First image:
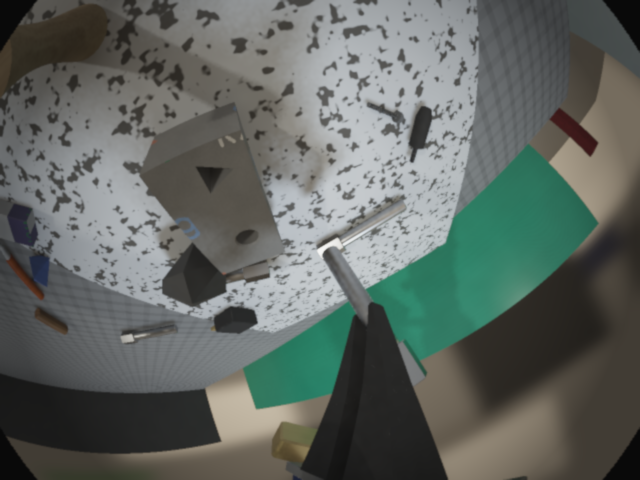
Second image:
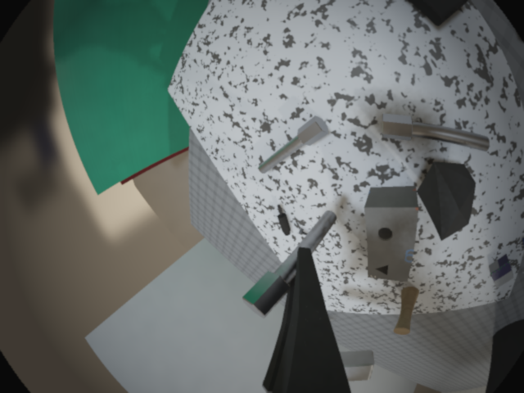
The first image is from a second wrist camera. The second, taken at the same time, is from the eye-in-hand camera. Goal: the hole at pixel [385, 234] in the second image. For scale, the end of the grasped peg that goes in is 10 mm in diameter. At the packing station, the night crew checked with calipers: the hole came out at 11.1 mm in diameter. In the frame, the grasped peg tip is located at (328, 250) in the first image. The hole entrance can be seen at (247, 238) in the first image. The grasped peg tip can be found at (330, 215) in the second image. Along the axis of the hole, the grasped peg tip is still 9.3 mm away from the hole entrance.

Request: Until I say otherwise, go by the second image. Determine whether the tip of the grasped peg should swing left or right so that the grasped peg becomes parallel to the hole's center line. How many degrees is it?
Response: left, 5°

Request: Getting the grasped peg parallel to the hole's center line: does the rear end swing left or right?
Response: right

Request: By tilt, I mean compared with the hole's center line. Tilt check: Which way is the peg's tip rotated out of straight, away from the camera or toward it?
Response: The tip is rotated 4° toward the camera.

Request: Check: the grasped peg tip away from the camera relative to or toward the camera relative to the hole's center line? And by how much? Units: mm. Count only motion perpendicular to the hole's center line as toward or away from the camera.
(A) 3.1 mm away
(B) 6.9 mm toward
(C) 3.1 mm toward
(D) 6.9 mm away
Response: B

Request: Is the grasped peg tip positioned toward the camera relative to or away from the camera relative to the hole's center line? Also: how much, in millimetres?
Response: toward, 6.9 mm

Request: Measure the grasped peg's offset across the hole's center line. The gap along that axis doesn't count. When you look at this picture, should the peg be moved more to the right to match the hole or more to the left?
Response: right

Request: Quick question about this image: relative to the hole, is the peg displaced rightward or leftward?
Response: It's displaced leftward.
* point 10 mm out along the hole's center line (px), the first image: (251, 255)
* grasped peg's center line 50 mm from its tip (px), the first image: (379, 330)
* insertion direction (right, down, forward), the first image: [-0.36, -0.77, 0.53]
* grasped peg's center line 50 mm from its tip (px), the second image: (289, 268)
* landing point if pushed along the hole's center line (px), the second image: (335, 208)
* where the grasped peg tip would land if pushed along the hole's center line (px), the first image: (322, 237)

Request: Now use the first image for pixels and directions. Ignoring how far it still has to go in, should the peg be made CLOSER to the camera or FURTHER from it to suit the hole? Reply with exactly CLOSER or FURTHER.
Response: CLOSER

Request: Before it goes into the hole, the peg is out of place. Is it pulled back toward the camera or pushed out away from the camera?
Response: Pushed out
